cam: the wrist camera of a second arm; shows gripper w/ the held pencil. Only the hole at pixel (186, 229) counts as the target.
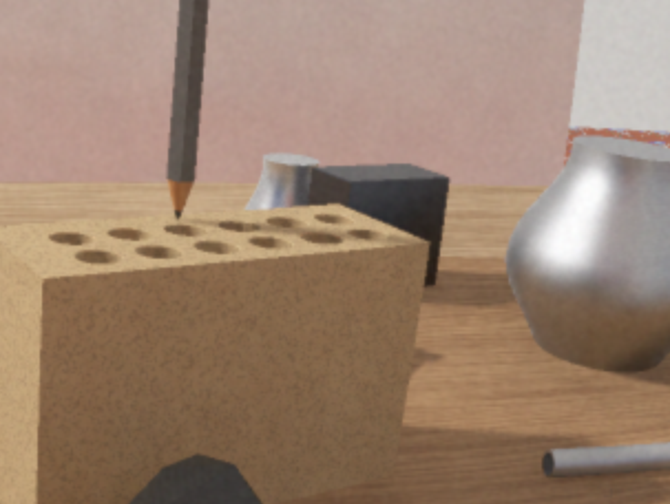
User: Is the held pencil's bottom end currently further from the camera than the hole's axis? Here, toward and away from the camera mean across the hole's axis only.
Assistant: yes

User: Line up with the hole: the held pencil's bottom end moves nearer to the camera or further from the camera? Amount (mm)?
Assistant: nearer, 8.7 mm
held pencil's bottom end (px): [177, 219]
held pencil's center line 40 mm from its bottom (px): [189, 61]
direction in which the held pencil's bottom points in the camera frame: [-0.07, 0.96, 0.26]

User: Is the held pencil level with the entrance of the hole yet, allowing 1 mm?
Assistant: yes
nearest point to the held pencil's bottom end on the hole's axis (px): [186, 229]
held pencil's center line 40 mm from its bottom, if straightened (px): [189, 61]
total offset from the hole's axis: 9.0 mm
